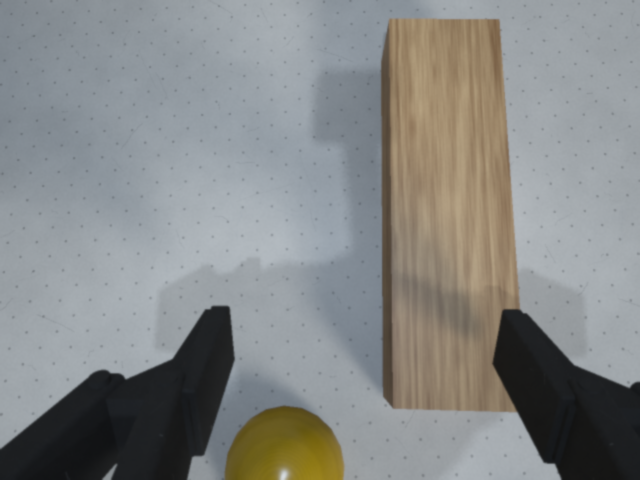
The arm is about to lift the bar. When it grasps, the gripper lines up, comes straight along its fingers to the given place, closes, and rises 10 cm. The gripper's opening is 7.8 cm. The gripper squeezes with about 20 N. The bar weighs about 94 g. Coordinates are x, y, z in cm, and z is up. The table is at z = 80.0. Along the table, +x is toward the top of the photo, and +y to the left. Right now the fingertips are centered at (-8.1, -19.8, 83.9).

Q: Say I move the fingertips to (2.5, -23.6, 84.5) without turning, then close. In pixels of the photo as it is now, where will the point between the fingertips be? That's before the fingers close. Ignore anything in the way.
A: (472, 9)

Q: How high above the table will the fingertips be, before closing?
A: 4.5 cm

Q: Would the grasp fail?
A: Yes.

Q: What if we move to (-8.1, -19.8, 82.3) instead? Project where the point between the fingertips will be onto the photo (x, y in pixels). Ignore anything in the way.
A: (360, 335)

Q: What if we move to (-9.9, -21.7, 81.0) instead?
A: (411, 385)

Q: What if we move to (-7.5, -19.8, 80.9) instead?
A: (357, 317)

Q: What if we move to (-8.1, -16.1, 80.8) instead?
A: (254, 335)

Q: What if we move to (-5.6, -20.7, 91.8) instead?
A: (470, 141)

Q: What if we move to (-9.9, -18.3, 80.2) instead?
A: (314, 384)
